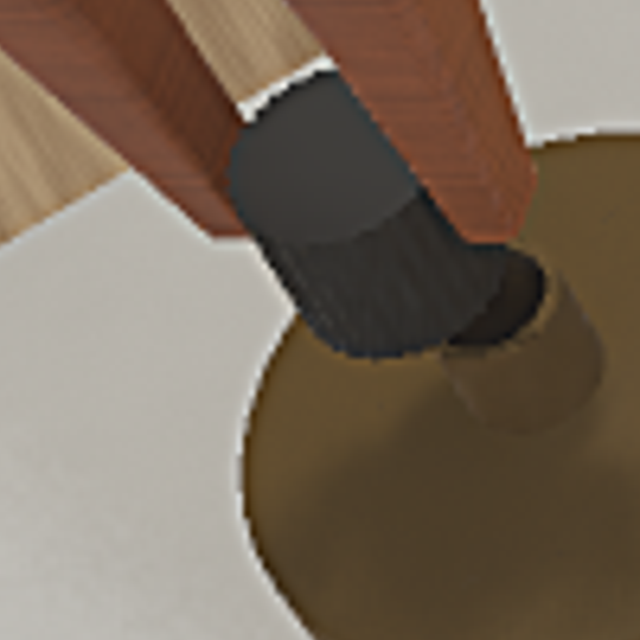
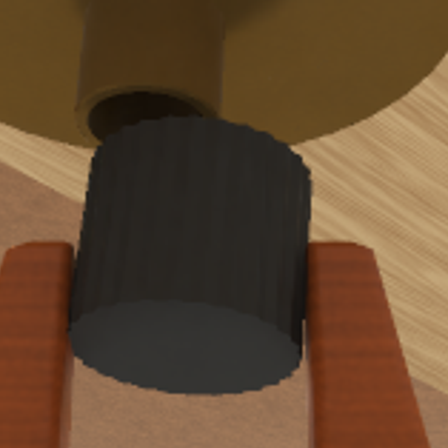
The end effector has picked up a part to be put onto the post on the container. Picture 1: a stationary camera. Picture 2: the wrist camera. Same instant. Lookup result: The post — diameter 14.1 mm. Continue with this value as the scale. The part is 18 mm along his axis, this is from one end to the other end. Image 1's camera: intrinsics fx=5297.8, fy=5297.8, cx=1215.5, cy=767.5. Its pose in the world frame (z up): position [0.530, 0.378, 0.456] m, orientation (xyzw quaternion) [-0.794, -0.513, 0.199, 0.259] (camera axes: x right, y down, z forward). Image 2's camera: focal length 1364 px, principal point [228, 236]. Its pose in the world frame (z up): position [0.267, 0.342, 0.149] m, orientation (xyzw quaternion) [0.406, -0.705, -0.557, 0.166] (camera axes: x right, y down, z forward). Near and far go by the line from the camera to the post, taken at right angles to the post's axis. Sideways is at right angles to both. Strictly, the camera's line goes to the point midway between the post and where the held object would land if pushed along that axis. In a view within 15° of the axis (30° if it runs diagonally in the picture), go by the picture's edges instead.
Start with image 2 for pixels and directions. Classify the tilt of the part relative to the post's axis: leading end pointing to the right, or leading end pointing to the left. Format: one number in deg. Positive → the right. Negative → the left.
3
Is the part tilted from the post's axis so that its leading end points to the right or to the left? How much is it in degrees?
right, 3°
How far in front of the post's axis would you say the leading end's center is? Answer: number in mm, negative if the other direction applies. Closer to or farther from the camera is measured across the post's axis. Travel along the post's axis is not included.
2.0
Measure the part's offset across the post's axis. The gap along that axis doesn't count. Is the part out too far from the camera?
No
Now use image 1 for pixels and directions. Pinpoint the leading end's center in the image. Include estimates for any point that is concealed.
[403, 269]
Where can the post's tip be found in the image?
[488, 298]
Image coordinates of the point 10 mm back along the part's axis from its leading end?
[365, 204]
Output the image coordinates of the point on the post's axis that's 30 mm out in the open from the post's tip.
[361, 98]
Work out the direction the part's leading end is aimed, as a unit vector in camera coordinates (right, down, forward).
[0.22, 0.51, 0.83]
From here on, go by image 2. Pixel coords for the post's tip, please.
[147, 125]
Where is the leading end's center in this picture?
[201, 177]
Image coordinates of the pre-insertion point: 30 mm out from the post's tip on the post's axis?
[125, 421]
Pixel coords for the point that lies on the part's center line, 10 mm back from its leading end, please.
[191, 273]
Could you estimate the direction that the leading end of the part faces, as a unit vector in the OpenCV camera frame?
[0.08, -0.88, 0.47]
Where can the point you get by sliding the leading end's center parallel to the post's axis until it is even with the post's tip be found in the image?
[204, 118]
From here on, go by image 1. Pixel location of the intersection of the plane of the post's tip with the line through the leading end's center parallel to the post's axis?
[430, 310]
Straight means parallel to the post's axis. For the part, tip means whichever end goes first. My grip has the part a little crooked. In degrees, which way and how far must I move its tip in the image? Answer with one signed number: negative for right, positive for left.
-2°
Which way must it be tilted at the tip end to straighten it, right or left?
right
